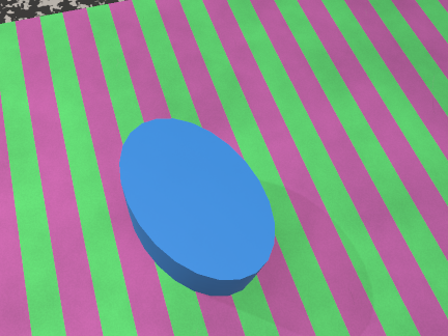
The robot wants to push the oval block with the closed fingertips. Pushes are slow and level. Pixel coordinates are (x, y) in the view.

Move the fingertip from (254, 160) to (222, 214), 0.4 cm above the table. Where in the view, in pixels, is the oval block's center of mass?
(192, 207)

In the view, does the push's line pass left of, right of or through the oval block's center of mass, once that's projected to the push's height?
Right of it

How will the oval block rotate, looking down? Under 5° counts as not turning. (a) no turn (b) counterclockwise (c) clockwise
c
